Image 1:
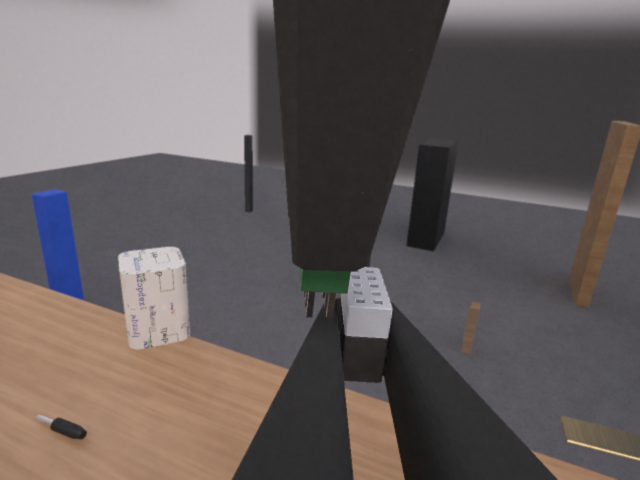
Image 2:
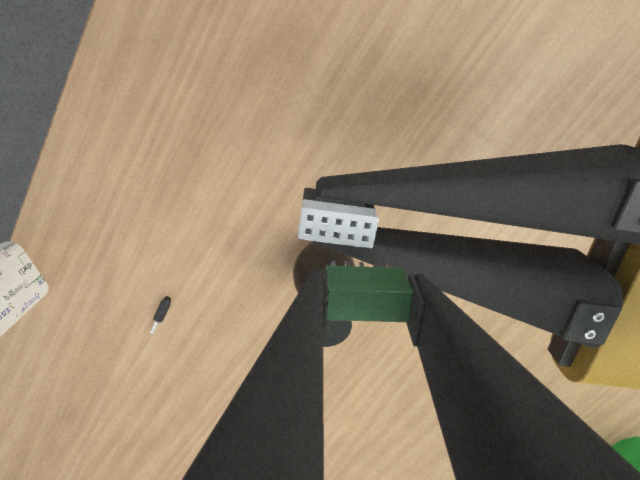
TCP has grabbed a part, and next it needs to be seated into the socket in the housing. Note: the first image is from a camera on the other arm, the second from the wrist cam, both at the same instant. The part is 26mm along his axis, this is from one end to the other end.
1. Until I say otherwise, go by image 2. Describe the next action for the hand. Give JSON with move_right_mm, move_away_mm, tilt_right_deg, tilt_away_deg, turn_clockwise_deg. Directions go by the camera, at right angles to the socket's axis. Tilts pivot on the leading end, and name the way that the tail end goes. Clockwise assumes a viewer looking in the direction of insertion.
{"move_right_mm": -6.1, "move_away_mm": -17.3, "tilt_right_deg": -2, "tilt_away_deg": 2, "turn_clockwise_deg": 5}
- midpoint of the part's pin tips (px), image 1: (315, 296)
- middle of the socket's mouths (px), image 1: (365, 284)
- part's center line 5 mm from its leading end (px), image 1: (317, 279)
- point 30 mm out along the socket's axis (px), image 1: (377, 185)
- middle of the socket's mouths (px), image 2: (337, 228)
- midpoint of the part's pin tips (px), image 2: (360, 270)
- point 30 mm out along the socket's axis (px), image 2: (341, 268)
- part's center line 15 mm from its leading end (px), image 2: (365, 290)
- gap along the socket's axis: 0.7 mm
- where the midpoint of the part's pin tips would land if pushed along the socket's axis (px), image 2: (360, 269)
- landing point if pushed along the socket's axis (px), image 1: (315, 298)
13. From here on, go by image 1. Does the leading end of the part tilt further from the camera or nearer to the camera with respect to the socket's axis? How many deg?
1° further
